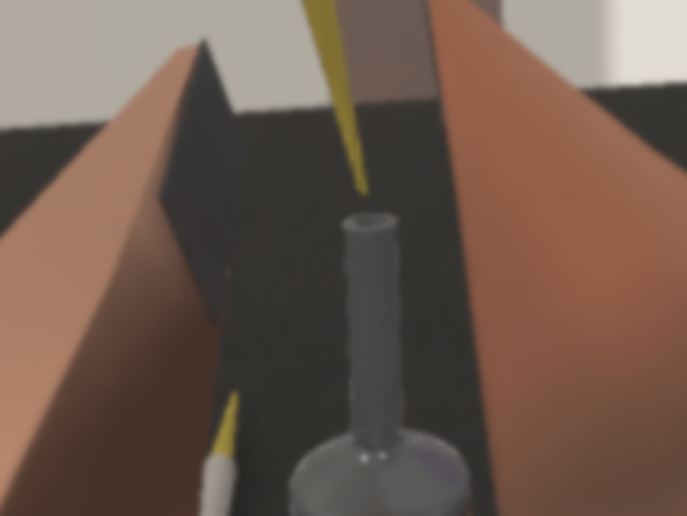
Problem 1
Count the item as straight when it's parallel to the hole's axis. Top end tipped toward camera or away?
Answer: toward

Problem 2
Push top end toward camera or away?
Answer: away

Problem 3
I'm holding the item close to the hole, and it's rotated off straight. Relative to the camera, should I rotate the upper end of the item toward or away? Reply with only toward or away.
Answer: away

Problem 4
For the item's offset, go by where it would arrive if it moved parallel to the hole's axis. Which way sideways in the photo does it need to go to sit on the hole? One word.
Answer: right

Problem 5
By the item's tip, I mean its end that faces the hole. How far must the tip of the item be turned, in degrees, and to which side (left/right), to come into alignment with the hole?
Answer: 11 degrees, left

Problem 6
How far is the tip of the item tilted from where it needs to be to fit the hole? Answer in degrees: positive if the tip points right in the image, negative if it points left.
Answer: +11°

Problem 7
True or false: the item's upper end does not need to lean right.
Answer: false
